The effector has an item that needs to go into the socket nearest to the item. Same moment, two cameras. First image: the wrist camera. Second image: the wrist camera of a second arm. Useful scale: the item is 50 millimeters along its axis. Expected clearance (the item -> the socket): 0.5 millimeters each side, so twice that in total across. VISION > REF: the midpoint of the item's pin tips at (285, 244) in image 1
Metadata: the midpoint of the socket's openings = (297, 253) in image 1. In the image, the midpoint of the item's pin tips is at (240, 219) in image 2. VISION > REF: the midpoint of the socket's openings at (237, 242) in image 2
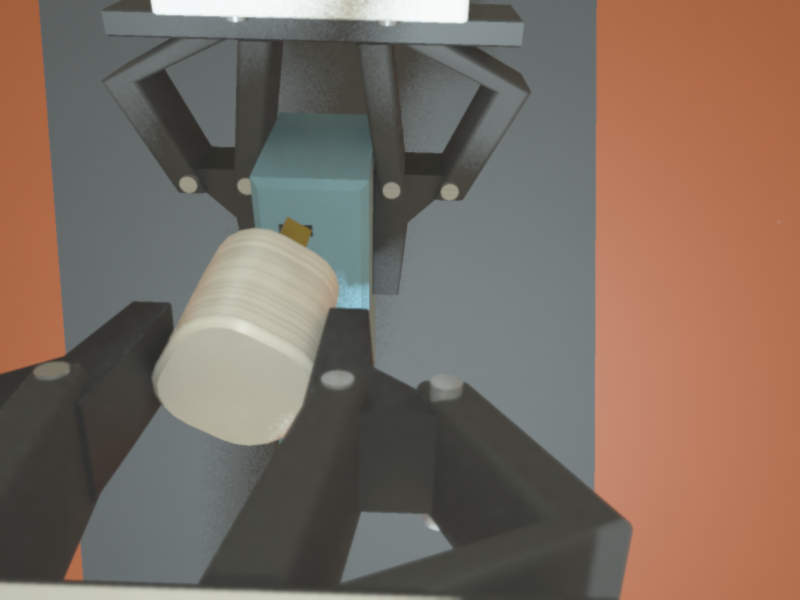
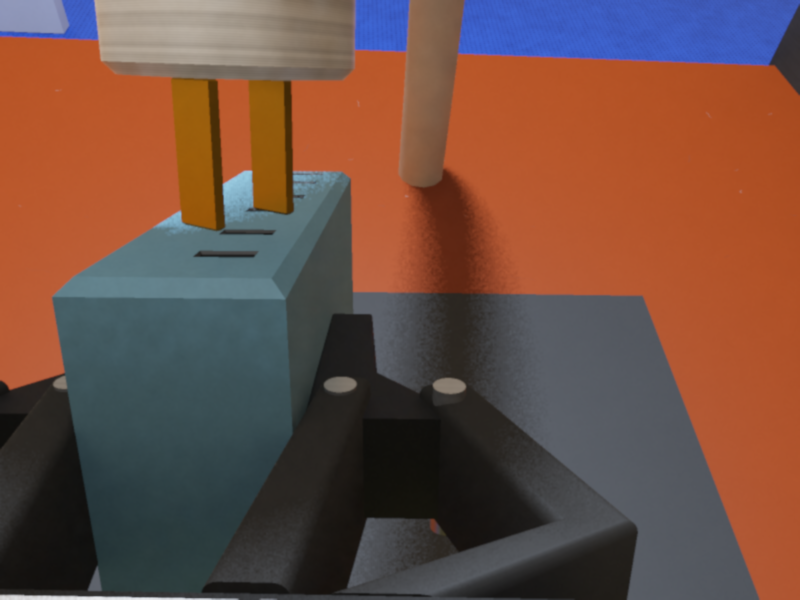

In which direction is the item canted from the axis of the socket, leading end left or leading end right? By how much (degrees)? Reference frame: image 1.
right, 1.5°
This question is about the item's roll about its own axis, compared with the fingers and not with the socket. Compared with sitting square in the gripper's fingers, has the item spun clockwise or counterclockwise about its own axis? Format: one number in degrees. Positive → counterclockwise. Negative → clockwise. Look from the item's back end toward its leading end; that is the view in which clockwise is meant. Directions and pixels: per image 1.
-32.0
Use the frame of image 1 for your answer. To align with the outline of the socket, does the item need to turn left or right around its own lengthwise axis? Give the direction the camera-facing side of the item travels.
left
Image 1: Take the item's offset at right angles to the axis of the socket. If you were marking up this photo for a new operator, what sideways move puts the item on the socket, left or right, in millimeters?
Right, 3 mm
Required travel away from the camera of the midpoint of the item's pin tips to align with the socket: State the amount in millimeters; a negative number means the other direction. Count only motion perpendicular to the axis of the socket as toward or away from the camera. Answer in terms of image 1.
4
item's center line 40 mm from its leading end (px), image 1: (246, 354)
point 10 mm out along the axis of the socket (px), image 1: (291, 275)
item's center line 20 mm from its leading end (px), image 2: (233, 60)
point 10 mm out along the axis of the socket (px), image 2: (232, 171)
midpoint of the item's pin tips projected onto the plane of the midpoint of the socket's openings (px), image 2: (242, 251)
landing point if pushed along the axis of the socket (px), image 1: (288, 235)
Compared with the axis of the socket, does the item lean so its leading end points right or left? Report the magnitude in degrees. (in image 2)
left, 1.5°
